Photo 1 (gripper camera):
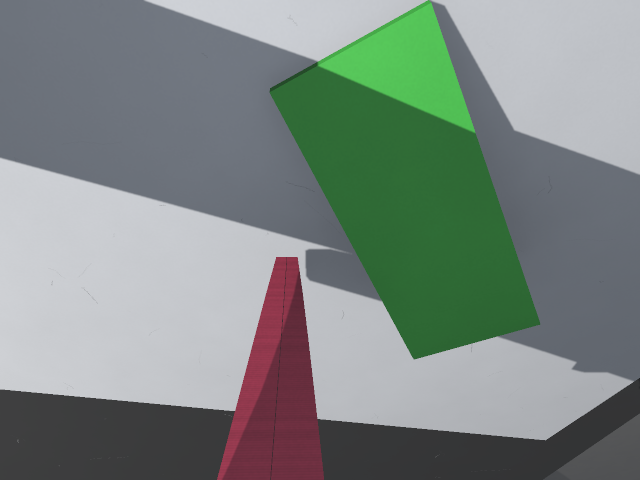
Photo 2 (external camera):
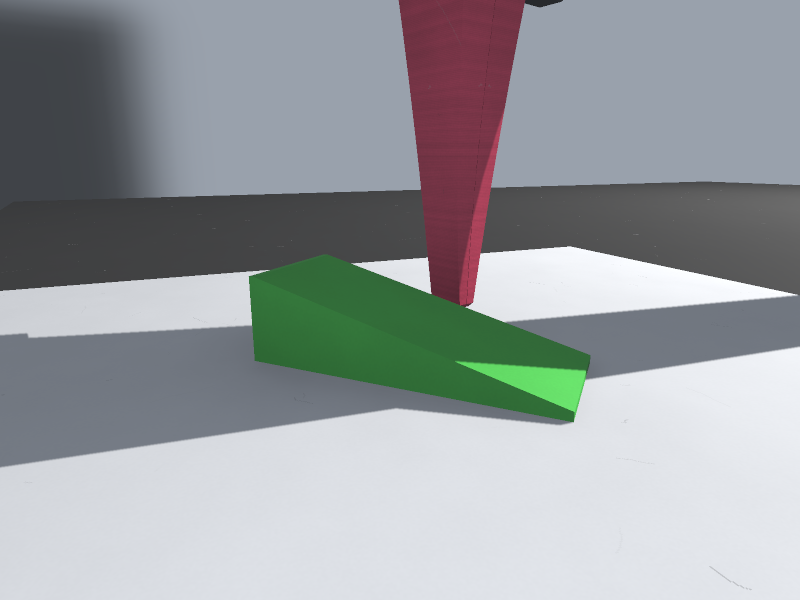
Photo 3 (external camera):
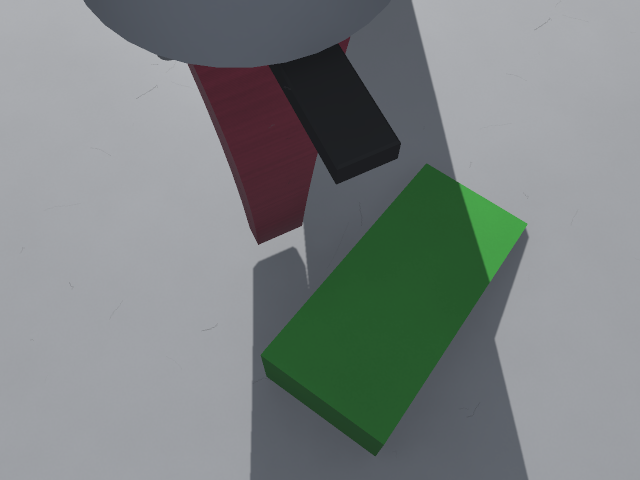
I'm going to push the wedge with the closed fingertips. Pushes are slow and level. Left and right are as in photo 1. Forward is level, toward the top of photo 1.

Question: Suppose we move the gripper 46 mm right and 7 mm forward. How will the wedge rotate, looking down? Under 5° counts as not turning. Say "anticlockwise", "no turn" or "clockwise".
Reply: anticlockwise

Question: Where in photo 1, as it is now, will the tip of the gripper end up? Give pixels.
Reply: (412, 255)

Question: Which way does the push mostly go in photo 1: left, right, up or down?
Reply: right

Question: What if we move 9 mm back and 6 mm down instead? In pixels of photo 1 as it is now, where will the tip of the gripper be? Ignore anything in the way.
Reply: (290, 275)
